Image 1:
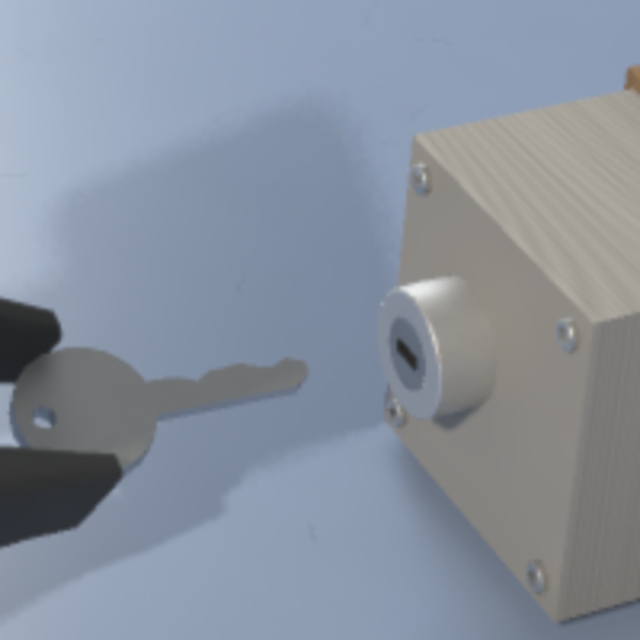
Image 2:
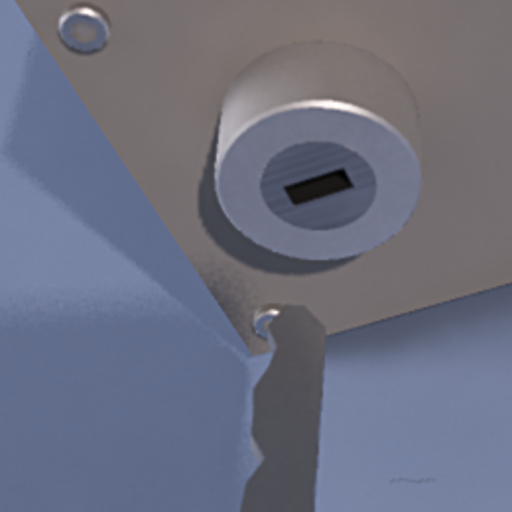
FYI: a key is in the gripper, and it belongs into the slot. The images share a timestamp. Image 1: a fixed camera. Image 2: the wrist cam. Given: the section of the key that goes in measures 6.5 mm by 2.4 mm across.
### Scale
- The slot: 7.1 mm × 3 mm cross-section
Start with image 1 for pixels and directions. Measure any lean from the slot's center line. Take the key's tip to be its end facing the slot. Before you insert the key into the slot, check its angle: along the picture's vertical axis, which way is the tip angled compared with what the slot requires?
Down
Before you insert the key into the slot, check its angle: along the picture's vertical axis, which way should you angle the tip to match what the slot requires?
Up
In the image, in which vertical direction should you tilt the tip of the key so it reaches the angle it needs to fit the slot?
Up
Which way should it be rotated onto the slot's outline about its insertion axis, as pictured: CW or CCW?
CCW
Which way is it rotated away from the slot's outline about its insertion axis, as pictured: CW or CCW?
CW
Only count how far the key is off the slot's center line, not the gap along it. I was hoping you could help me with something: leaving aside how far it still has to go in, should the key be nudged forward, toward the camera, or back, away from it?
forward
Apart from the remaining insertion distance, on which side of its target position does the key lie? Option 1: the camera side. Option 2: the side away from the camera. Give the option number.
2
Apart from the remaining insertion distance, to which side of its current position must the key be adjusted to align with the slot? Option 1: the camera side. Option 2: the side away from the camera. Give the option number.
1
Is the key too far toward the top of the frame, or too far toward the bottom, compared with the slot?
Too far toward the top
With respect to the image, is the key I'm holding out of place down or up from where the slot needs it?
up
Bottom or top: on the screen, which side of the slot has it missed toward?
top
